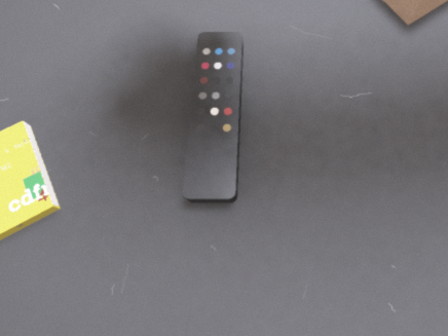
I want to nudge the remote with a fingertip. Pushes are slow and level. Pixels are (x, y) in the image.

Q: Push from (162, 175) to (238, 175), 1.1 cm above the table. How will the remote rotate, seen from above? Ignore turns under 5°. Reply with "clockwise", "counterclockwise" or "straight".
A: counterclockwise
